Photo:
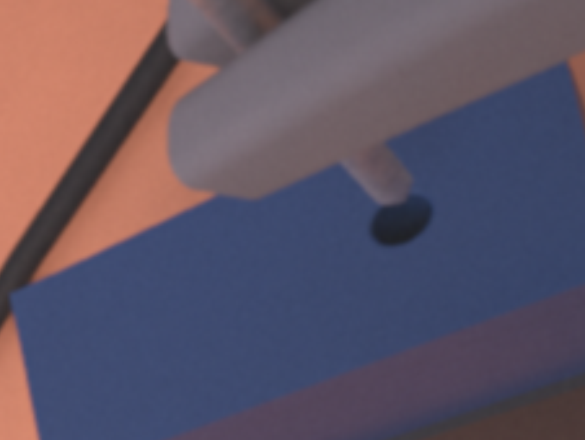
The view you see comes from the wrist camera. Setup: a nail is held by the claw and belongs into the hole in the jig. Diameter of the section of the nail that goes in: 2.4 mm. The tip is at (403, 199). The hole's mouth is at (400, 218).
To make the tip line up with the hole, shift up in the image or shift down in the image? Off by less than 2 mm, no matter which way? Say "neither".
up
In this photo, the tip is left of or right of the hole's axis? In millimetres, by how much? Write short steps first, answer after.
Tip at (403, 199), hole at (400, 218)
Gap along the axis ≈ 11.6 mm
Pushed straight in, it lands at (434, 246)
Its miss has a component of 35.4 px right
Scale that way ≈ 15.7 px/mm
Offset = 35.4 / 15.7 = 2.3 mm
=> right, 2.3 mm
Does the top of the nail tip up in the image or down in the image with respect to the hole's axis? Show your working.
Tip at (403, 199)
30 mm back along its center line: (293, 73)
If it were straight, that would be at (293, 37)
The difference has a component of 35.1 px down in the image
At about 16.31 px/mm, that's 35.1 / 16.31 = 2.2 mm
Its top leans asin(2.2 / 30) = 4° that way, so its tip points up in the image
=> down
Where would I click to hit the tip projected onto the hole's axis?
(367, 170)
